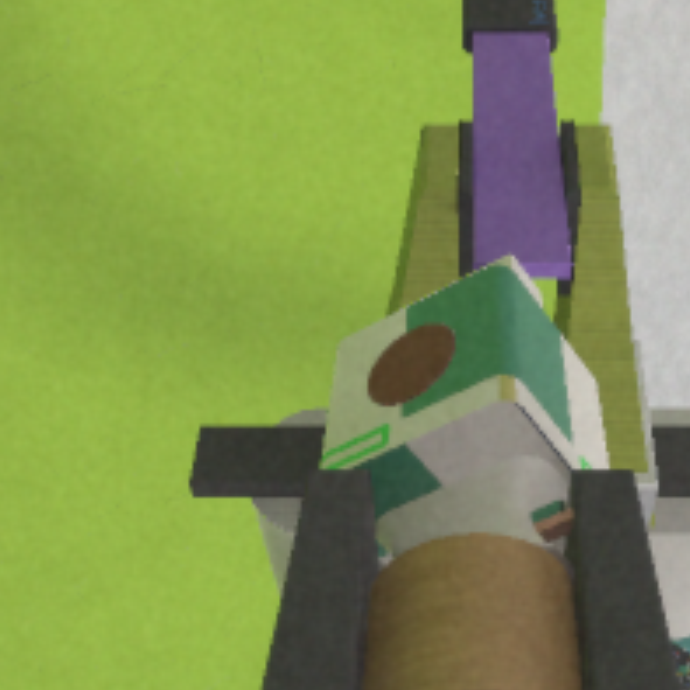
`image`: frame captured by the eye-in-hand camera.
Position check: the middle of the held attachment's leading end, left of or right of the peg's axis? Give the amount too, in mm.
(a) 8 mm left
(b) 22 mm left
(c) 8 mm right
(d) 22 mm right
a
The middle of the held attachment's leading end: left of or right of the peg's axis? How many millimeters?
left, 8 mm
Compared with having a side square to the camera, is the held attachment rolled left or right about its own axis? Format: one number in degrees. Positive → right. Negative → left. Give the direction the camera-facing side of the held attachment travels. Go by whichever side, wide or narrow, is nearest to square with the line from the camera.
-31.3
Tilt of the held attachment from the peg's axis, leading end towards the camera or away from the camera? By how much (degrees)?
away, 6.4°
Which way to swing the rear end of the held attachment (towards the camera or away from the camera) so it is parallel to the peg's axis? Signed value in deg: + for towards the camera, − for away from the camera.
-6.4
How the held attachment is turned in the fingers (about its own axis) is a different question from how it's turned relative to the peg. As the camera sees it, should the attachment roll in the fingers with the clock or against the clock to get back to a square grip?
with the clock
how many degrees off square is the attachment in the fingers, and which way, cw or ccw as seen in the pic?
31.6° ccw
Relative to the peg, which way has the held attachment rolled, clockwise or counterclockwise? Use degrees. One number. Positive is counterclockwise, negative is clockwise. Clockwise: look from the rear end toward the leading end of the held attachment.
+31.6
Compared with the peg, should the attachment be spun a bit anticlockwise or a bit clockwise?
clockwise
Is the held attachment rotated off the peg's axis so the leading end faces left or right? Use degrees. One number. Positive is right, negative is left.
-0.7
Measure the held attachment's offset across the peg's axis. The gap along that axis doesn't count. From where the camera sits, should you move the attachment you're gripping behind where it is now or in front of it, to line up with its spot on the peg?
In front
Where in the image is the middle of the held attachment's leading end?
(467, 302)
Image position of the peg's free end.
(522, 270)
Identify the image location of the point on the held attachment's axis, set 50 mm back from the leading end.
(470, 613)
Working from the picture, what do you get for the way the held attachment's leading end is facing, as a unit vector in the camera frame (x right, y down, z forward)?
[-0.01, -0.54, 0.84]
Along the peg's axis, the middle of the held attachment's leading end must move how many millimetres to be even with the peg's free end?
2 mm
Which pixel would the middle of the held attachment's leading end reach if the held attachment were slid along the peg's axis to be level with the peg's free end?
(467, 292)
